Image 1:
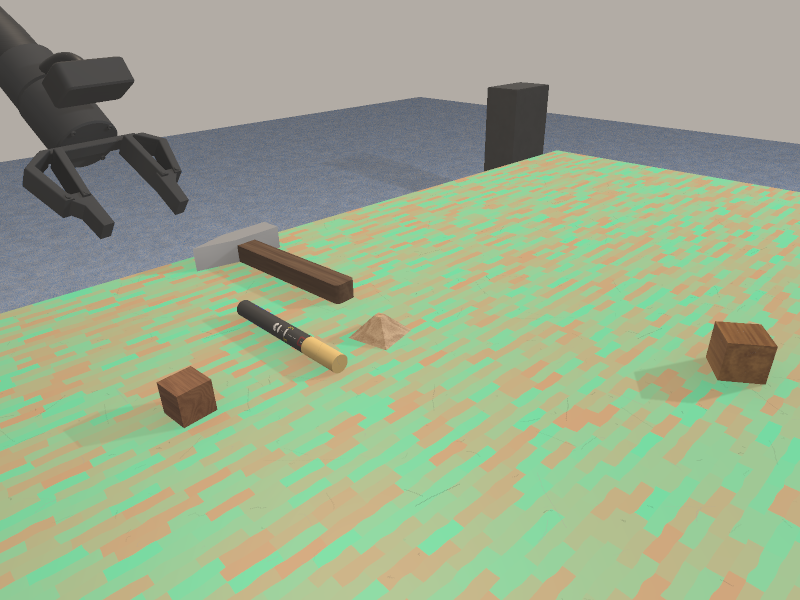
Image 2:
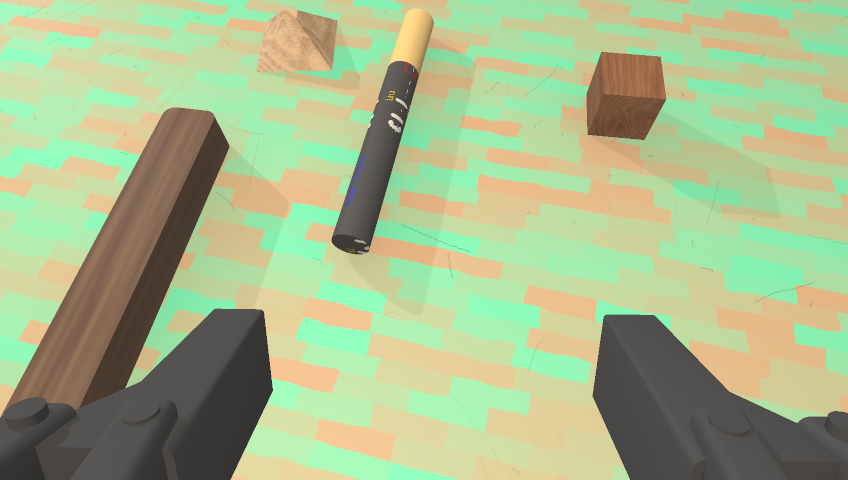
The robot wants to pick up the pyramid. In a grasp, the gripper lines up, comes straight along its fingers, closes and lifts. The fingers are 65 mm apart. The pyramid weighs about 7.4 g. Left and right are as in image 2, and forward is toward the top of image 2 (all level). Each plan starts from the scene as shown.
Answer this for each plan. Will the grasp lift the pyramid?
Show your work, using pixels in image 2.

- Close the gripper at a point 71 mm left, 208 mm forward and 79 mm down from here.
Open fingertips: (233, 15) and (356, 15)
Their height above the table: 14 mm
Way in: clear.
The fingers overlap it by 11 mm from their tips.
They meet a corner or a slope.
That's too steep for friction to hold.
Answer: No

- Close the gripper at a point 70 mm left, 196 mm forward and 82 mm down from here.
Open fingertips: (231, 33) and (356, 34)
Their height above the table: 12 mm
Way in: clear.
The fingers overlap it by 3 mm from their tips.
They meet a corner or a slope.
That's too steep for friction to hold.
Answer: No
